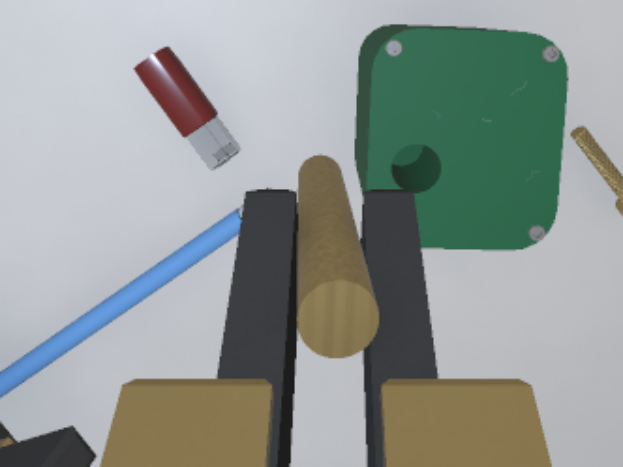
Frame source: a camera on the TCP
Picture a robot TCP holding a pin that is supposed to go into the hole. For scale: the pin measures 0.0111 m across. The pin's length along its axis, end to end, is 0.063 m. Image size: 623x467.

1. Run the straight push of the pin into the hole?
Not yet. Tilt the pin's back end 2 degrees left, pivoting on its tip. Shift the pin 25 mm right and 8 mm away from the camera. Then guide it straight in.
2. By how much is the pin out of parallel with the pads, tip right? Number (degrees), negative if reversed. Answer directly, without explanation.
-4
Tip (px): x=320, y=176
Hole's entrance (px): x=416, y=168
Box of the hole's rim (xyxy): [391, 144, 441, 192]
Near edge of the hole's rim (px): x=409, y=145
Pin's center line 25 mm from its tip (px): x=324, y=213
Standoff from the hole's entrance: 9 mm
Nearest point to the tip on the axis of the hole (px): x=422, y=179
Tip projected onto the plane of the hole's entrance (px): x=320, y=165
